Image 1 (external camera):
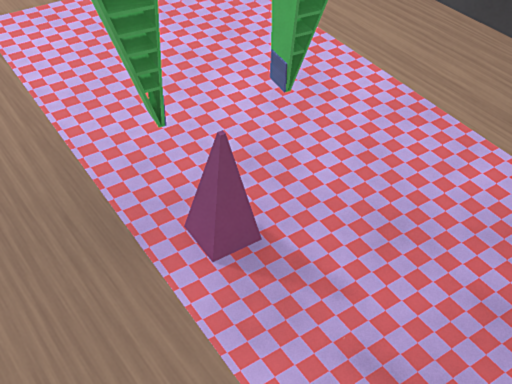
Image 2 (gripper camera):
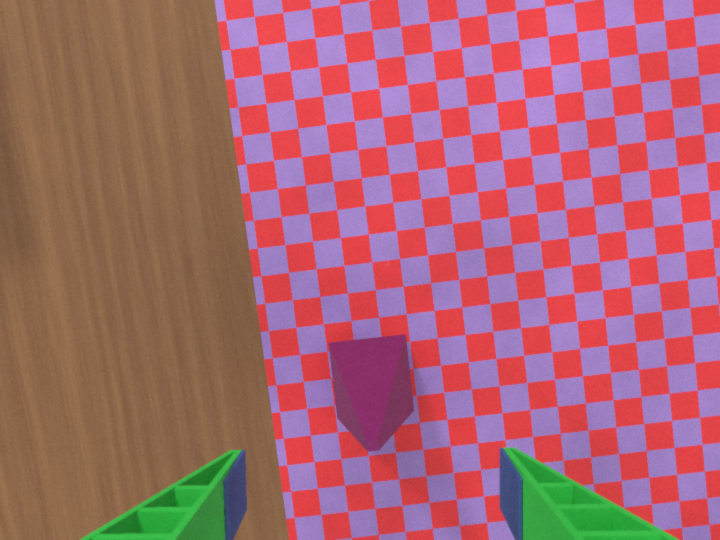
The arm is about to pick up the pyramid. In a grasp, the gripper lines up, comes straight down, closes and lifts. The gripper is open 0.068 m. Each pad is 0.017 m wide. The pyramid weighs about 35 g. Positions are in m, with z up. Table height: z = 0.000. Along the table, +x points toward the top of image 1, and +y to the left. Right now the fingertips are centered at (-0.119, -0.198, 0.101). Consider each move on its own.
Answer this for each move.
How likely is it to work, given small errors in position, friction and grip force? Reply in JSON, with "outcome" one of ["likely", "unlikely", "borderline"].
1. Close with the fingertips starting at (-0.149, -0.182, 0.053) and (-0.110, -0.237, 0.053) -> {"outcome": "borderline"}
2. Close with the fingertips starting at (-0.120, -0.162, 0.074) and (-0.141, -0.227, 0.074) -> {"outcome": "unlikely"}
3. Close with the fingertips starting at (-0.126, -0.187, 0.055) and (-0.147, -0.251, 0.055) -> {"outcome": "unlikely"}
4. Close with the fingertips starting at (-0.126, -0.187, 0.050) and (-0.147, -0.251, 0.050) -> {"outcome": "unlikely"}
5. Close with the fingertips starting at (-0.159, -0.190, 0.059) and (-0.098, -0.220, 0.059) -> {"outcome": "unlikely"}
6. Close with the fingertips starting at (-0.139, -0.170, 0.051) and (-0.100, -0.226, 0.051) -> {"outcome": "likely"}
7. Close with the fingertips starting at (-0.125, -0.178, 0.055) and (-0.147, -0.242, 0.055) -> {"outcome": "unlikely"}
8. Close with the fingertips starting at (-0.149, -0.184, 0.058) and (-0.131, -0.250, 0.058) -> {"outcome": "unlikely"}
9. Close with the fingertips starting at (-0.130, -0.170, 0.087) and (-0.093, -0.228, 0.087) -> {"outcome": "unlikely"}
